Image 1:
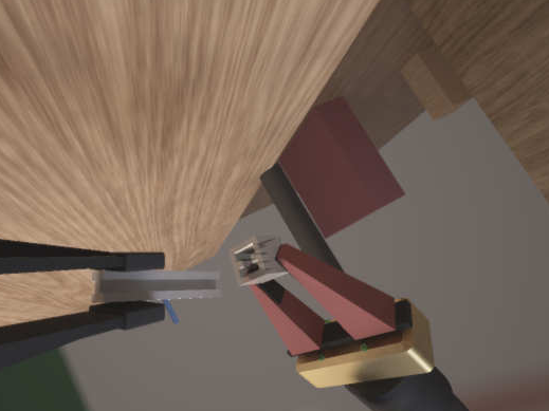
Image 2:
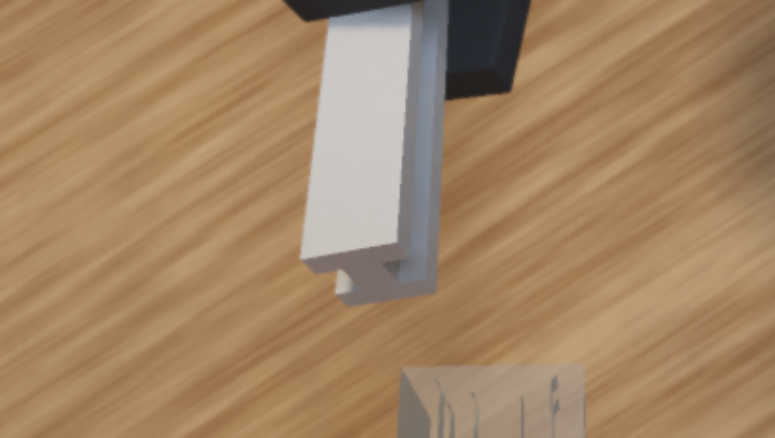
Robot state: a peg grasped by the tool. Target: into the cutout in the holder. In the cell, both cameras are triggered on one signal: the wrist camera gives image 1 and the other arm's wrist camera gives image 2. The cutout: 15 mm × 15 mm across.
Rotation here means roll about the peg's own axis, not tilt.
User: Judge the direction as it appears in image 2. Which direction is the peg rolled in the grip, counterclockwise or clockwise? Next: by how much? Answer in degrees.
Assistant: clockwise, 9 degrees
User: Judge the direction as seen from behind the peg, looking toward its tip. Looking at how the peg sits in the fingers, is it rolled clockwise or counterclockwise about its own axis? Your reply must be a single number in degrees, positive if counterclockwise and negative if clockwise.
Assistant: 9
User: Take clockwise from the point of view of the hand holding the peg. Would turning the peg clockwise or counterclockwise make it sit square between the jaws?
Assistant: clockwise
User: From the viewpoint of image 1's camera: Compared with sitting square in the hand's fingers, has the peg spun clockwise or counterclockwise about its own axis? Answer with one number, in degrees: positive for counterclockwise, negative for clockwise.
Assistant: 9
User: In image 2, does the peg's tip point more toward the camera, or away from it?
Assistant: toward
